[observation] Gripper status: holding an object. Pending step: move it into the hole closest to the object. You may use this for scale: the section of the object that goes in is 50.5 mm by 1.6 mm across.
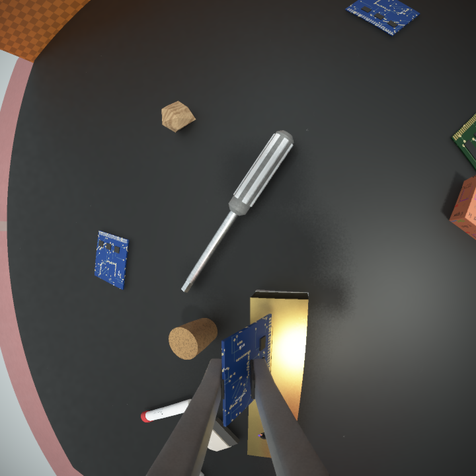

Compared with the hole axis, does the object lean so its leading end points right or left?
right
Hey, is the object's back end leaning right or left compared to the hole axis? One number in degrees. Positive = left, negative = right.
16
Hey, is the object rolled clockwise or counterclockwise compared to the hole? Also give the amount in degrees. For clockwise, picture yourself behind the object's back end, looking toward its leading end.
0°
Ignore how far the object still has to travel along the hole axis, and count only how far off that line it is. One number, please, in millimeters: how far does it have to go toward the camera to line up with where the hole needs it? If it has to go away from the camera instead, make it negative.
-10.4 mm
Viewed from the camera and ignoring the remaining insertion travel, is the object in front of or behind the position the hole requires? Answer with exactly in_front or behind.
in_front
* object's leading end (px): (269, 351)
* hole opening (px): (269, 362)
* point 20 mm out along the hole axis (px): (264, 376)
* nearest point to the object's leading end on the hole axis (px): (268, 365)
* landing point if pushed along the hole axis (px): (270, 348)
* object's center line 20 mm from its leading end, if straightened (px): (264, 365)
